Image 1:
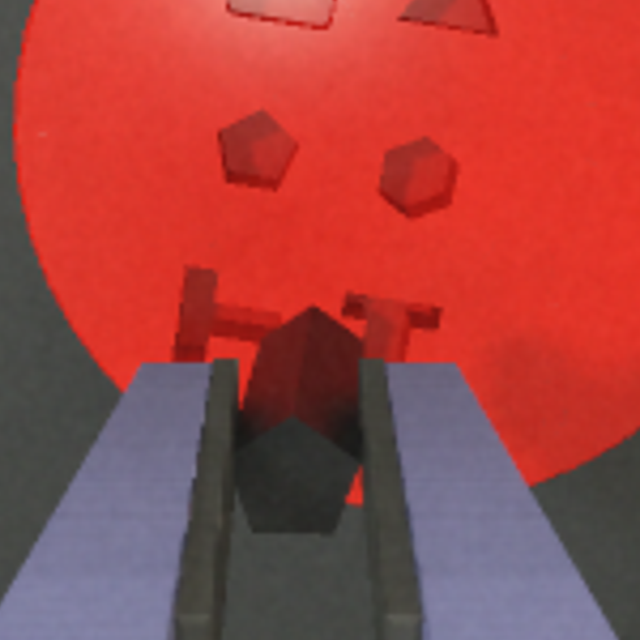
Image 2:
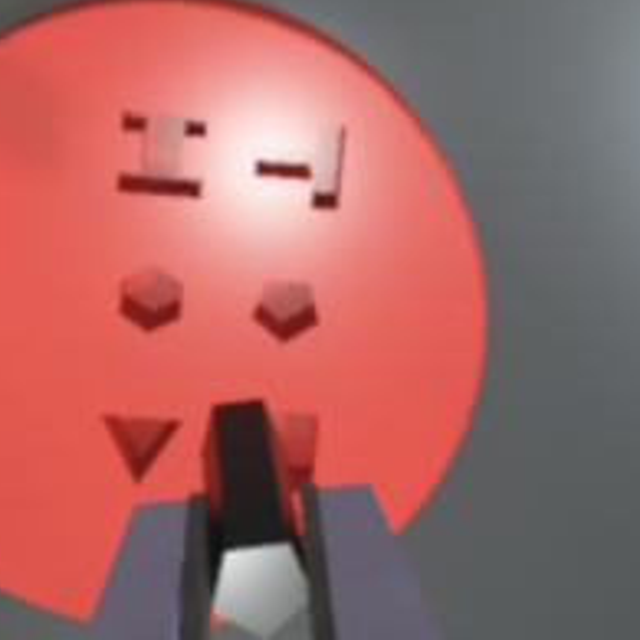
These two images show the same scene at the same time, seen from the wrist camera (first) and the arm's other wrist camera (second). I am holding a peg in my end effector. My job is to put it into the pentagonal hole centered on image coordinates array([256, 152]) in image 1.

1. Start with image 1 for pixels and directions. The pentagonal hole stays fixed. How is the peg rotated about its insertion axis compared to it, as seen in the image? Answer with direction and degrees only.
counterclockwise 10 degrees

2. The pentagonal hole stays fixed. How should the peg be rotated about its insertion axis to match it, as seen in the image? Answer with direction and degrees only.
clockwise 10 degrees

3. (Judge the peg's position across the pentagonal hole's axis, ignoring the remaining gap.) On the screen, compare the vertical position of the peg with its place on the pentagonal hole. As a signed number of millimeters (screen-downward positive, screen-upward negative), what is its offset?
+11 mm

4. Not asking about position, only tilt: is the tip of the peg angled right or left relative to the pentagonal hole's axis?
right

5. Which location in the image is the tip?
(313, 356)

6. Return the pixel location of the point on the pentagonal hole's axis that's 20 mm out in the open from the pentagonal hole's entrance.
(253, 181)

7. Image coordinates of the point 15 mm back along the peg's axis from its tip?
(304, 411)

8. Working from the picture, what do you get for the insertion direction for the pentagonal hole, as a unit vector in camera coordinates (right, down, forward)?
[-0.01, -0.27, 0.96]

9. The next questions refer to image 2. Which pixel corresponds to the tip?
(240, 434)

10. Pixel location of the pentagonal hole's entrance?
(286, 309)

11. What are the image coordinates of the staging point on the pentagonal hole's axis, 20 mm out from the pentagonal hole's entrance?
(289, 366)

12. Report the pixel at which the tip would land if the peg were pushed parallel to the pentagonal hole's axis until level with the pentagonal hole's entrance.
(242, 255)

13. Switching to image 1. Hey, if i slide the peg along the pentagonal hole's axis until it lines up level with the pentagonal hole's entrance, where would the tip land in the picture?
(303, 222)

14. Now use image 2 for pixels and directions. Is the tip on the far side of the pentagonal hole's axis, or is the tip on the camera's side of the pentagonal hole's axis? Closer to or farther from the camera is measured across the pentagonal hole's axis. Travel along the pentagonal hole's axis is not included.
camera's side

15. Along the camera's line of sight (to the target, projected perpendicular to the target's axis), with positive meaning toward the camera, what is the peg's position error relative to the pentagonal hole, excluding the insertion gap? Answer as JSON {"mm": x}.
{"mm": 10}
